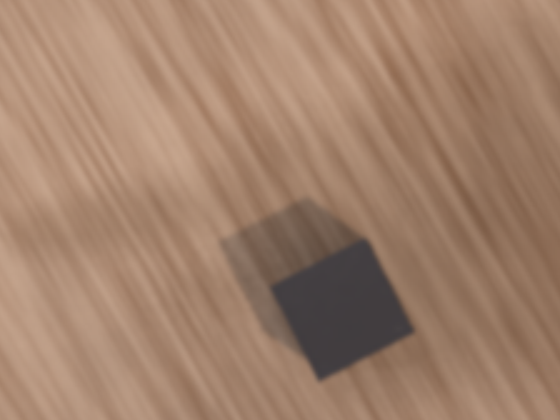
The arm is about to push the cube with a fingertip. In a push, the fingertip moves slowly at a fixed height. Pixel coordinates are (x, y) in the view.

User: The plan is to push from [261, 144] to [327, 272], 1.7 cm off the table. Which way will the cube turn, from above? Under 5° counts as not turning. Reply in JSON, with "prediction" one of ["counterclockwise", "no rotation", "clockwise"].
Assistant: {"prediction": "no rotation"}
